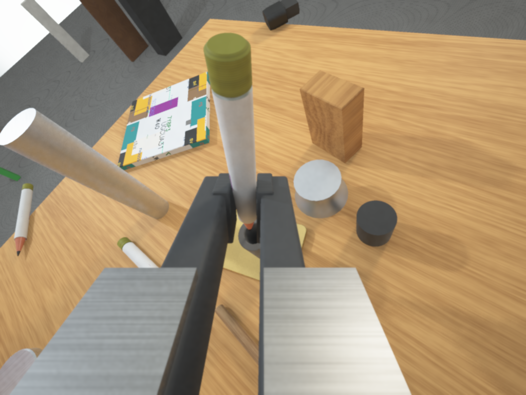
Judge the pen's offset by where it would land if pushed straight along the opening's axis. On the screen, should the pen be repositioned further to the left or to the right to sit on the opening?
It should be repositioned further to the right.
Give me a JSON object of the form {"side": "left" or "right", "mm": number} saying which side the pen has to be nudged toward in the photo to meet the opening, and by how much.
{"side": "right", "mm": 2.2}
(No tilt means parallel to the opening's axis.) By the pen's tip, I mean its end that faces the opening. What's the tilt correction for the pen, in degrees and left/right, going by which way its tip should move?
18° right
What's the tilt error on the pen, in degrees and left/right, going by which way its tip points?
18° left
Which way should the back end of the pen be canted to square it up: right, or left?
It should be canted left.
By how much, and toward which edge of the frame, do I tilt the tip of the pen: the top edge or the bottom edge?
3° toward the top edge
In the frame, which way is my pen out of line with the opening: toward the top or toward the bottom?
top
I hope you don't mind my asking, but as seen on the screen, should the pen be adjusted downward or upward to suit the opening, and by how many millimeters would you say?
Downward, 1.8 mm
